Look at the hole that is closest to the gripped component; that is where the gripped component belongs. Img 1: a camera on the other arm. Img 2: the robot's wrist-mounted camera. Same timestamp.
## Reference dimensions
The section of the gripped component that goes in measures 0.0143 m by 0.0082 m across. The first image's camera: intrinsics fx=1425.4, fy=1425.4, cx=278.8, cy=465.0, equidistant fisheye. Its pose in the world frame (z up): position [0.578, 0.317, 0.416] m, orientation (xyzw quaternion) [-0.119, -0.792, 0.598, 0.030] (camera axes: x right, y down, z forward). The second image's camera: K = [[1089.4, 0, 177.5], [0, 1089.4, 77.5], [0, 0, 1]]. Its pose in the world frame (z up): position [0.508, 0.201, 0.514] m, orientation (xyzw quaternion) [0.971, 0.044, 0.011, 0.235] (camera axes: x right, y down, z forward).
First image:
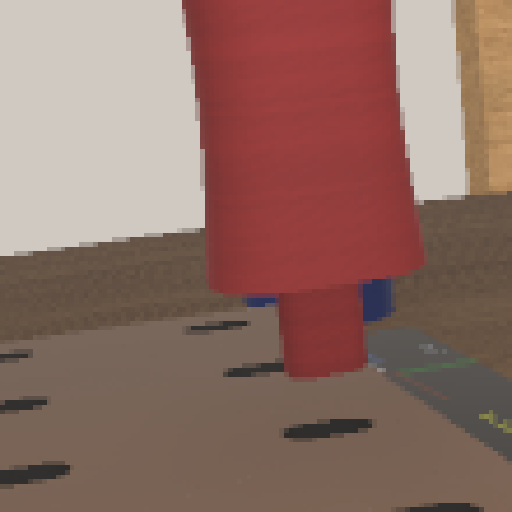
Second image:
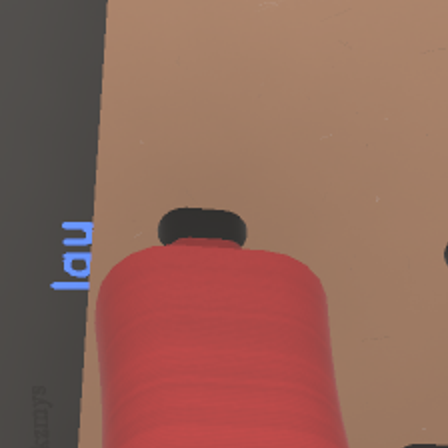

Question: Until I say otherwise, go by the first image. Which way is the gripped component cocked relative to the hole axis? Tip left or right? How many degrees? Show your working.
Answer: Tip at [326, 369]
50 mm back along its center line: [294, 72]
If it were straight, that would be at [299, 71]
The difference has a component of 4.2 px left
At about 6.22 px/mm, that's 4.2 / 6.22 = 0.7 mm
Its rear end leans asin(0.7 / 50) = 1° that way, so its tip points right
Answer: Right, 1°
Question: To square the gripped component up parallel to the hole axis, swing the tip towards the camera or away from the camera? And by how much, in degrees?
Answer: Towards, 3°
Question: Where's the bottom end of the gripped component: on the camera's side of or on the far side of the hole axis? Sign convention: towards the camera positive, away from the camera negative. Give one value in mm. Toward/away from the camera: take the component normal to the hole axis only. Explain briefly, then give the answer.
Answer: The first image: tip at [326, 369], hole at [328, 428]
The second image: tip at [205, 257], hole at [202, 232]
Let g be the gap along the axis, d the offset away from the first image's camera, and s the offset to the right in the first image
s ≈ 0.6 mm
In the first image it looks 9.8 mm out along the axis: 0.97 g + 0.26 d = 9.8
In the second image it looks 4.3 mm out along the axis: 0.58 g + 0.76 d - 0.29 s = 4.3
Solving: g = 10.7 mm, d = -2.3 mm
Answer: 2.3
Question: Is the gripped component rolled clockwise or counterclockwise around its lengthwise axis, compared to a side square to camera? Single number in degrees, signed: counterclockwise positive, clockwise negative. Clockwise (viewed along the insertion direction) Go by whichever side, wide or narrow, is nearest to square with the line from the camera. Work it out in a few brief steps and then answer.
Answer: Across its tip, its midline runs from [287, 376] to [364, 363]
Square to the camera, that would run from [286, 373] to [366, 365]
So it's rolled about 13° counterclockwise
Answer: 13
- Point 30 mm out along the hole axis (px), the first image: [312, 255]
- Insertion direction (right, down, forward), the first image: [0.09, 0.95, 0.28]
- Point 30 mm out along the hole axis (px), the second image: [206, 344]
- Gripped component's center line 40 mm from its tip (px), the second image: [220, 421]
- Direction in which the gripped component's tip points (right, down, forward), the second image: [-0.03, -0.41, 0.91]
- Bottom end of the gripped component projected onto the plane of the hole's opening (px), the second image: [203, 221]
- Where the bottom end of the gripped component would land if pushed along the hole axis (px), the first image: [331, 431]
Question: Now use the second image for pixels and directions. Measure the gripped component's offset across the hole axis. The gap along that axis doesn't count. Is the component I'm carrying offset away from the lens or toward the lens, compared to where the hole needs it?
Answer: It's offset toward the lens.
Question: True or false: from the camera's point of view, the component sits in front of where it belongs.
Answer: True
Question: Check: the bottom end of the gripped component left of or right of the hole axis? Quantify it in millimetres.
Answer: Right, 0.3 mm
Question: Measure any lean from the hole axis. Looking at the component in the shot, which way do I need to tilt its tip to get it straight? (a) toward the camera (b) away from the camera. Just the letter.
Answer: a
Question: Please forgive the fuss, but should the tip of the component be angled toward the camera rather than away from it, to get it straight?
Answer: Yes
